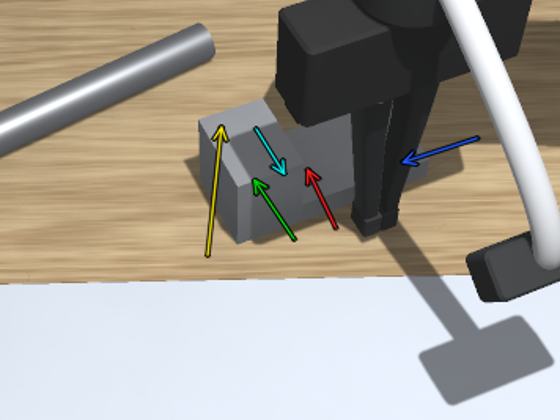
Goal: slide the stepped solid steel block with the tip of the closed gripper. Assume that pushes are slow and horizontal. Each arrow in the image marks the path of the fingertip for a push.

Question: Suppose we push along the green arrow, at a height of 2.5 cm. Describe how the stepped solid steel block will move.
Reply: It slides, and turns clockwise by about 20° (seen from above).
